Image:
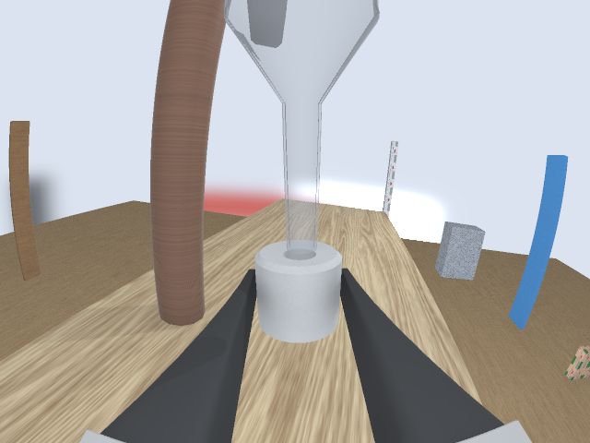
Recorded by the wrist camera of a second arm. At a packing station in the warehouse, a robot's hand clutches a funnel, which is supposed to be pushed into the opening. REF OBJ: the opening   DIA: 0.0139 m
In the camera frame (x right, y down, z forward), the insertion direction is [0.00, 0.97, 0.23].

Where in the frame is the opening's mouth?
[299, 254]

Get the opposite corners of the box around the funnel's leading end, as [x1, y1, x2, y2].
[286, 243, 316, 253]

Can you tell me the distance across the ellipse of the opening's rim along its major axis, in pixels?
33 px

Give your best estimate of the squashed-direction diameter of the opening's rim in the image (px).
11 px

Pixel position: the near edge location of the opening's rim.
[299, 260]

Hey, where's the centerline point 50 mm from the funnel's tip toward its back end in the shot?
[301, 86]

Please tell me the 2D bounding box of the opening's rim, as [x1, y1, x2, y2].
[283, 248, 316, 260]

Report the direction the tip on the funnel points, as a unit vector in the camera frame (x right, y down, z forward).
[0.00, 0.97, 0.23]

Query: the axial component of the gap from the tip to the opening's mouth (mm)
11.8 mm

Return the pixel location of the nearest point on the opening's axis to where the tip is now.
[299, 227]

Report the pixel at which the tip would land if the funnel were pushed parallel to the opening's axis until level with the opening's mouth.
[301, 282]

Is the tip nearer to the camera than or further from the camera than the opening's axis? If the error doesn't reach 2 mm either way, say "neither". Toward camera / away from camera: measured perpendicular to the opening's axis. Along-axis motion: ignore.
Nearer

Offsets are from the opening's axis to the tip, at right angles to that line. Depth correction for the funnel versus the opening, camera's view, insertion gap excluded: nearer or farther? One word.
farther

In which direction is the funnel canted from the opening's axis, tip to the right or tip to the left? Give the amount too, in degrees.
0°
